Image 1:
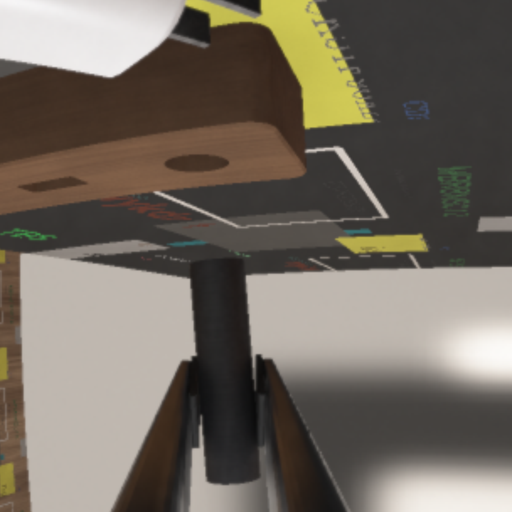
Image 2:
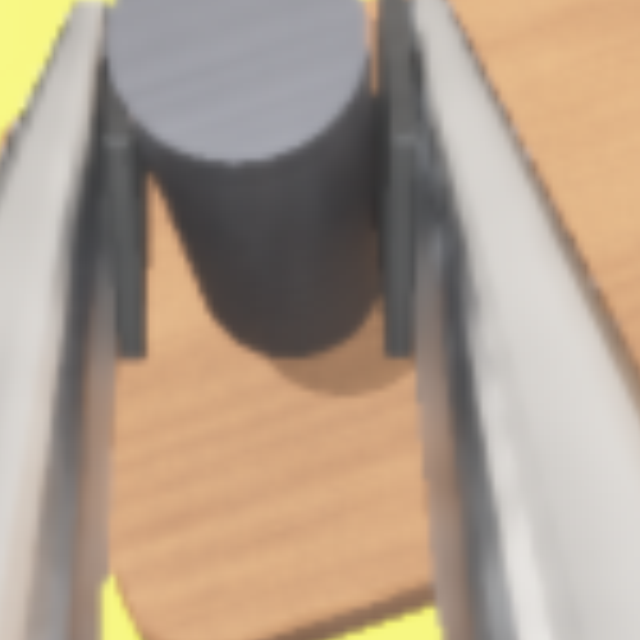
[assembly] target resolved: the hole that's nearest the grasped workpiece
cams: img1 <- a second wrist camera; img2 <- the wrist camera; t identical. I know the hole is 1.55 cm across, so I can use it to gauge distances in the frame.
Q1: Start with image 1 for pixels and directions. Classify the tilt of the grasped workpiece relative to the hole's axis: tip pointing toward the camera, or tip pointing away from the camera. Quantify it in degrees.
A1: Away, 1°
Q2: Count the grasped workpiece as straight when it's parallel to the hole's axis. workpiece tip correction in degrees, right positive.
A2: 3
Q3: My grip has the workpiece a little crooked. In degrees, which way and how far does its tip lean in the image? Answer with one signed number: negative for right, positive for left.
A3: 3°
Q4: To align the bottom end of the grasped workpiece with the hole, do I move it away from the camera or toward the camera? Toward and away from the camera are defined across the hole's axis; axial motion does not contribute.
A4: Away
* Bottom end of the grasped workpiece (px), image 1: (216,262)
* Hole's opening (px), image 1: (196,163)
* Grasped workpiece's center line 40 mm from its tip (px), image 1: (230,436)
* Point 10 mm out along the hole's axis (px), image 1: (197,203)
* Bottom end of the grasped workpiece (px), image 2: (290,266)
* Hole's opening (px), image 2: (343,297)
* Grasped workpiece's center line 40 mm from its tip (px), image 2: (250,93)
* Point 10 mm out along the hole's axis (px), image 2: (346,265)
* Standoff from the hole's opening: 24.6 mm
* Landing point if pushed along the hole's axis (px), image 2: (288,342)
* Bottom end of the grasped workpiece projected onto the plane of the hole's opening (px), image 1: (214,159)
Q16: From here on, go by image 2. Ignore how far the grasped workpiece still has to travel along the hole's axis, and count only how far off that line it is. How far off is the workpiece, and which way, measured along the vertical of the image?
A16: 3.6 mm toward the bottom
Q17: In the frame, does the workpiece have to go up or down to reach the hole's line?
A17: It has to go up in the frame.
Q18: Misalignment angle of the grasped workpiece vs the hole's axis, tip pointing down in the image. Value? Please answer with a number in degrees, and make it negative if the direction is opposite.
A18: -1
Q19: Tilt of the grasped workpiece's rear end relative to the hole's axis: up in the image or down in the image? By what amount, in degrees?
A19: Down, 1°
